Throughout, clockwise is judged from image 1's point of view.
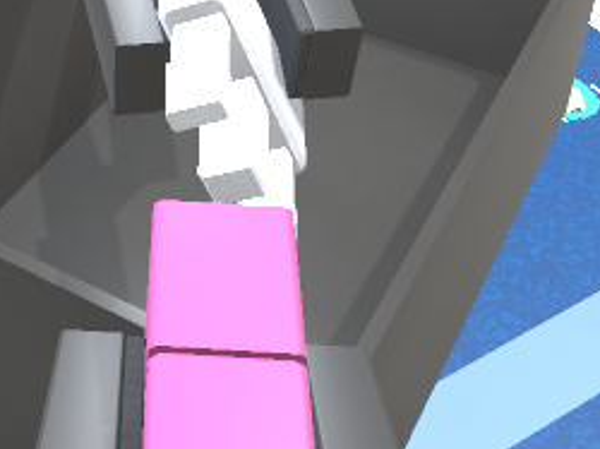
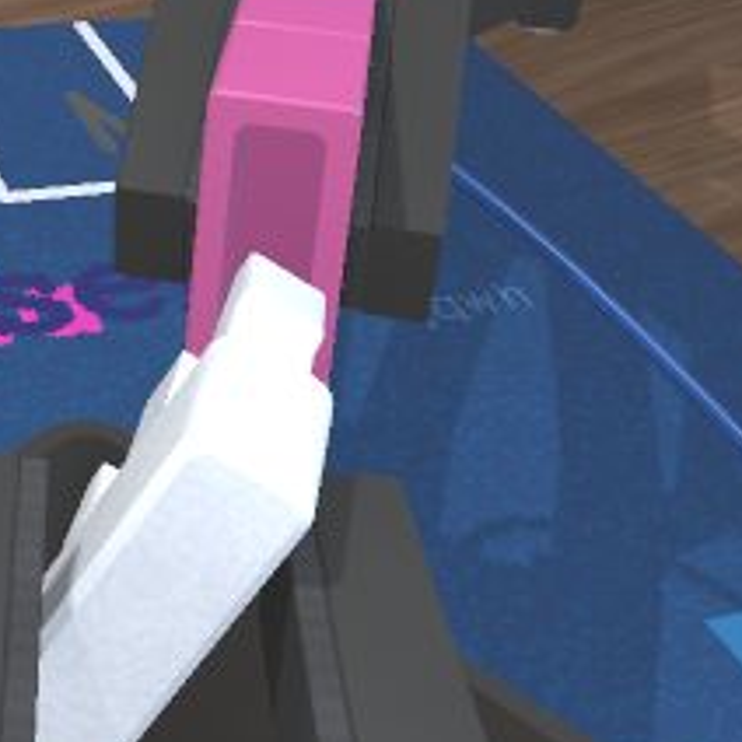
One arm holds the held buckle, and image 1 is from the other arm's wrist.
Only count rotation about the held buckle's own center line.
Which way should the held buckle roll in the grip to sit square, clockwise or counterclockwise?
clockwise

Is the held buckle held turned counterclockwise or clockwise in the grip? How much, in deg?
counterclockwise, 25.1°
